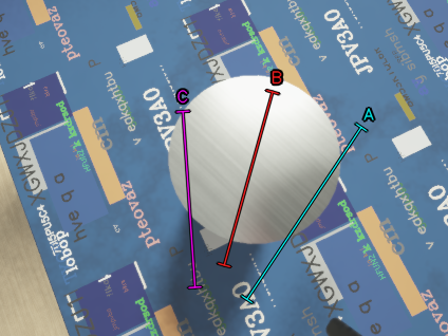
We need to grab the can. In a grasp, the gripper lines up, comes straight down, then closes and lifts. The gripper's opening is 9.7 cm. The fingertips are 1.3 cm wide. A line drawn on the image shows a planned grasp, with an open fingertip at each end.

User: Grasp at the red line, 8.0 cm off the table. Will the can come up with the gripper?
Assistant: Yes.
